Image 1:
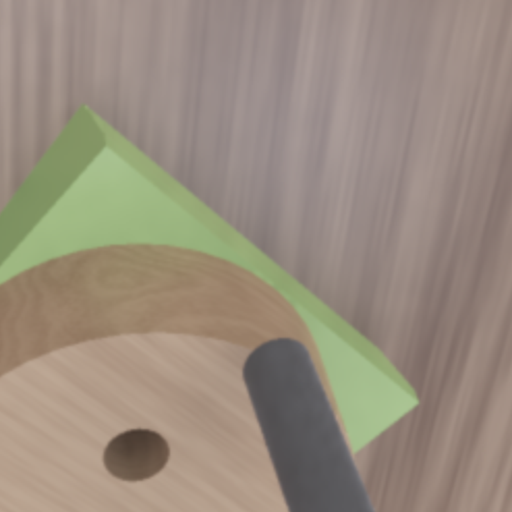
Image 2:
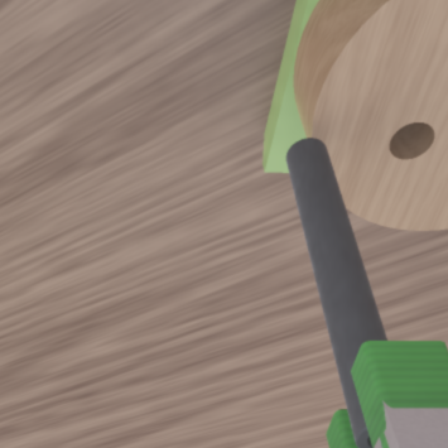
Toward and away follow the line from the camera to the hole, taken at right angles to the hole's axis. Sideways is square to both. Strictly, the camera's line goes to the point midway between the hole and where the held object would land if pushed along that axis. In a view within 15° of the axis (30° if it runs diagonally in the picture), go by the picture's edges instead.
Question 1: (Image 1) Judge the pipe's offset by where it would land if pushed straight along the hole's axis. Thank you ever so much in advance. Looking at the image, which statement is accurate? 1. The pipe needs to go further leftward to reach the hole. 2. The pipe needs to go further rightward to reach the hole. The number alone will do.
1
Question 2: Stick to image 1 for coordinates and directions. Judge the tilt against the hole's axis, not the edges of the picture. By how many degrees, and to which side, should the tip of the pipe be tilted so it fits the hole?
2° to the right
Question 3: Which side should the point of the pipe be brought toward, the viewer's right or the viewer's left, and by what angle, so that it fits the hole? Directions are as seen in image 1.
The viewer's right, 2°
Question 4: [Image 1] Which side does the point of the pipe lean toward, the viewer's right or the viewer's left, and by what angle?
The viewer's left, 2°
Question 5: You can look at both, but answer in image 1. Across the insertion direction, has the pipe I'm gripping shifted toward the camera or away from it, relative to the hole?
It has shifted toward the camera.
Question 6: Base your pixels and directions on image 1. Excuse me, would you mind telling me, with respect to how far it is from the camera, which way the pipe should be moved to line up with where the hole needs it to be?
Farther from the camera
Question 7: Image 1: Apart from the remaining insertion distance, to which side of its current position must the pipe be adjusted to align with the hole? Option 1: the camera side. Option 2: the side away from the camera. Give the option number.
2
